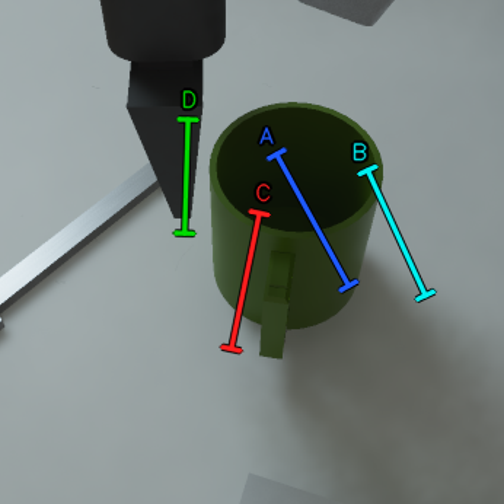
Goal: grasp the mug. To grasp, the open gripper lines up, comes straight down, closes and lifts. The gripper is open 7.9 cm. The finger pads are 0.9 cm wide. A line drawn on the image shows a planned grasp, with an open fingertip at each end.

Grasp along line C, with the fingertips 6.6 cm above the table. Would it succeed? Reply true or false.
true
